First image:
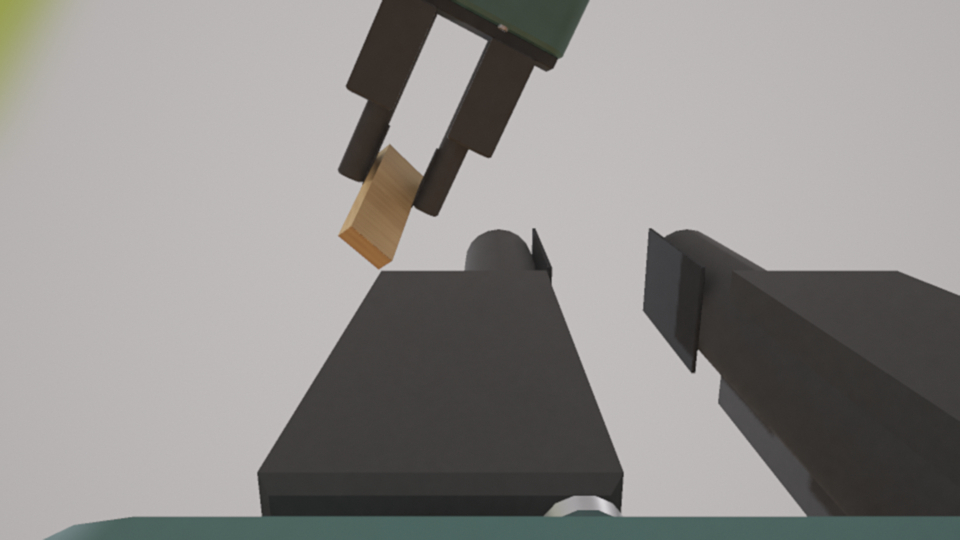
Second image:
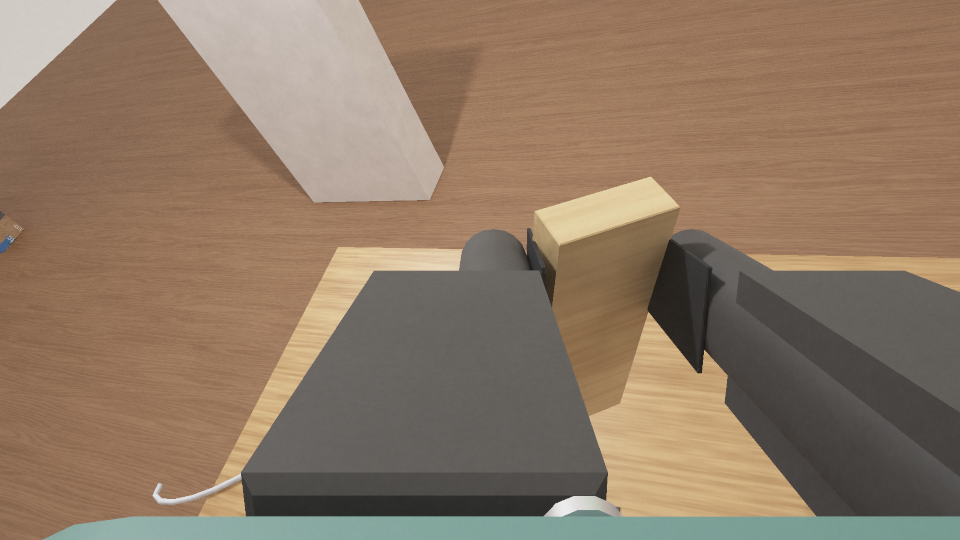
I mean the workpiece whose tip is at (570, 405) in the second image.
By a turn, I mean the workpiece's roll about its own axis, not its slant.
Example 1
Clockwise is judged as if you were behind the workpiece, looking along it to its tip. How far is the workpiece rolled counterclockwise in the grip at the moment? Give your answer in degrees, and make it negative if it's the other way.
23
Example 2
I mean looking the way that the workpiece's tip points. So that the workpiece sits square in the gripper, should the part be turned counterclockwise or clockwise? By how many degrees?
Clockwise, 23°
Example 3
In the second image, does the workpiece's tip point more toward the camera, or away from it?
Away
